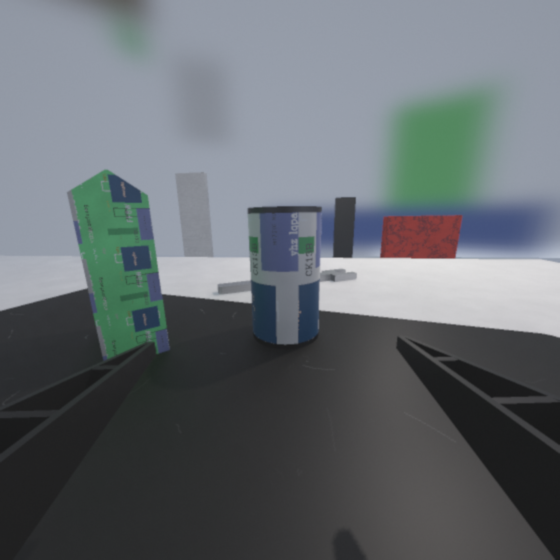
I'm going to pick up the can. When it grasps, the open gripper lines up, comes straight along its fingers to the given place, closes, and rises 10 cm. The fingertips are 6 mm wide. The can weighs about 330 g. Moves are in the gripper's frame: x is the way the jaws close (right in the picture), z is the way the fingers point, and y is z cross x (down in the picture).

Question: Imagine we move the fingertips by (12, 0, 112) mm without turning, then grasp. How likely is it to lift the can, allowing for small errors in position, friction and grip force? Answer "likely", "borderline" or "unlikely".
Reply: unlikely

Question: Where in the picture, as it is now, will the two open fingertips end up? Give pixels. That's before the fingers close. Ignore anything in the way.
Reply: (229, 281) and (348, 278)
